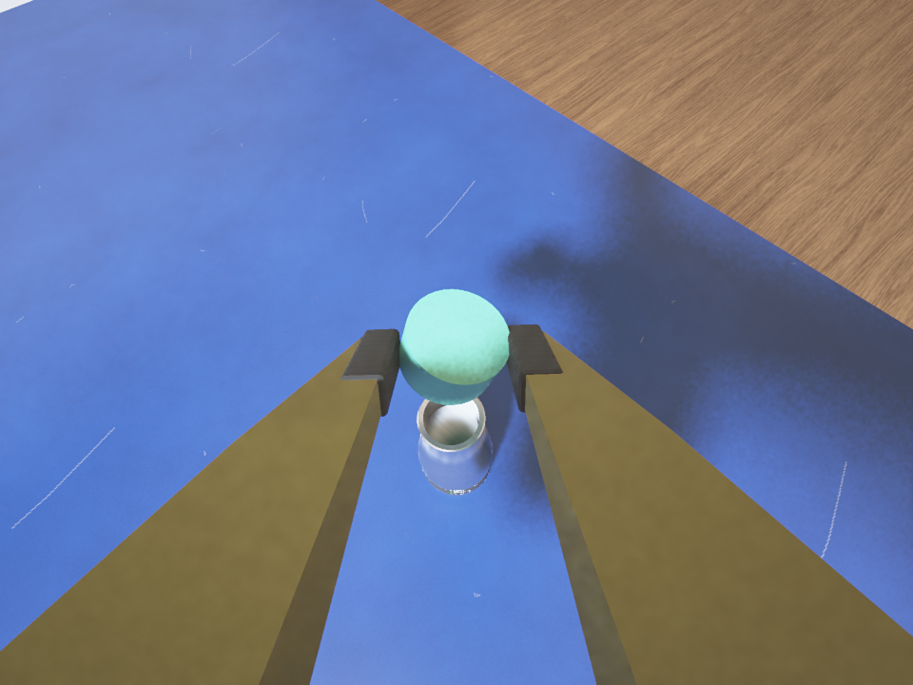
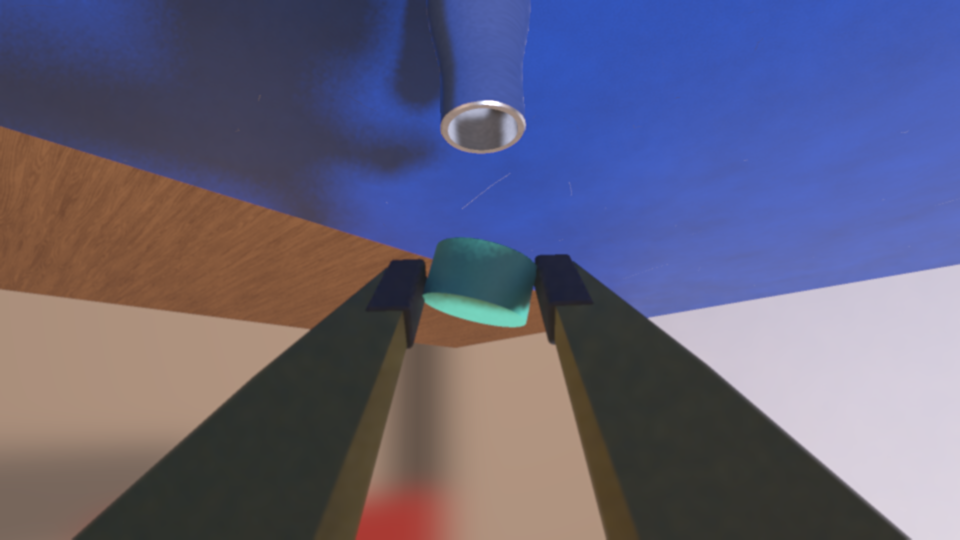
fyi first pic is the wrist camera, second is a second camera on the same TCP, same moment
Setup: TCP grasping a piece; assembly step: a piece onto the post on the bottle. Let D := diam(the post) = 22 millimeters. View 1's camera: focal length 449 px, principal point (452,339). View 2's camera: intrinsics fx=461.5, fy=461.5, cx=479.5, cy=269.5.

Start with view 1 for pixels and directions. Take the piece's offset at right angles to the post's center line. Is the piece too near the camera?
No
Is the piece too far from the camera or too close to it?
Too far from the camera, by 4.7 mm.
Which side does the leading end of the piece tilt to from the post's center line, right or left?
Left
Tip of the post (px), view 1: (451,417)
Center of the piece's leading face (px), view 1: (446,359)
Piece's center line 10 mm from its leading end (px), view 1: (455,341)
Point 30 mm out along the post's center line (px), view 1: (446,381)
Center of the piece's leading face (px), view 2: (486,258)
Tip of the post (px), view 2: (483,130)
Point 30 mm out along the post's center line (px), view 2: (487,238)
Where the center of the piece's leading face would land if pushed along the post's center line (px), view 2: (482,141)
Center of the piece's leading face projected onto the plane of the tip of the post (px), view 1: (451,403)
